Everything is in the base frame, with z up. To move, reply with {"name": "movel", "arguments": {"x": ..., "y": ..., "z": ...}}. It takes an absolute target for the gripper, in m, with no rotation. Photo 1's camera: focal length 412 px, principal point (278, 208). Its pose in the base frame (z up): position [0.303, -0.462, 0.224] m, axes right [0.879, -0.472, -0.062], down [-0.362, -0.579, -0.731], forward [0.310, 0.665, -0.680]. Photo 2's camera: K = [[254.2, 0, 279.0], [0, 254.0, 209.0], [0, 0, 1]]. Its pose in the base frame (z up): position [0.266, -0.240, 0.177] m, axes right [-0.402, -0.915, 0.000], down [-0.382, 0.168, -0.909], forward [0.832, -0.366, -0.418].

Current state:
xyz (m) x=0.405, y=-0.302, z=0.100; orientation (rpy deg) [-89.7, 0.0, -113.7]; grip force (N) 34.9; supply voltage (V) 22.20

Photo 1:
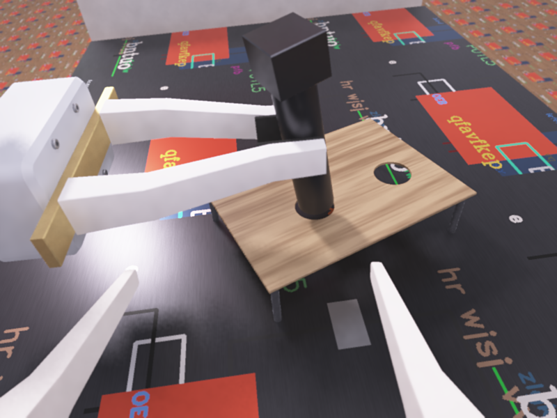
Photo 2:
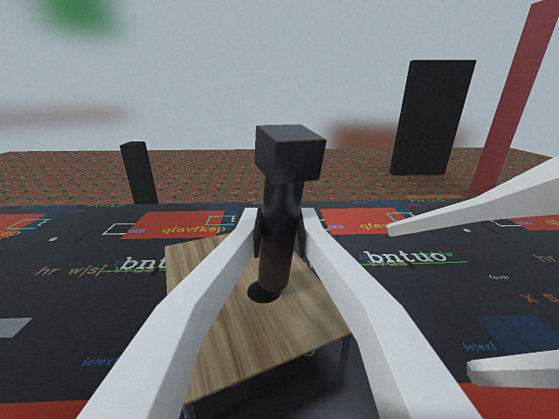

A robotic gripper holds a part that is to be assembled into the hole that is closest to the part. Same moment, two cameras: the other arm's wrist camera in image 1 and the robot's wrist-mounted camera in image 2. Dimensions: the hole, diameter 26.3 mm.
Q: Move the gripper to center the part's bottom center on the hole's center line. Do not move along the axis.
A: {"name": "movel", "arguments": {"x": 0.408, "y": -0.296, "z": 0.100}}

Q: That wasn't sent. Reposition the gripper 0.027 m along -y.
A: {"name": "movel", "arguments": {"x": 0.405, "y": -0.329, "z": 0.100}}
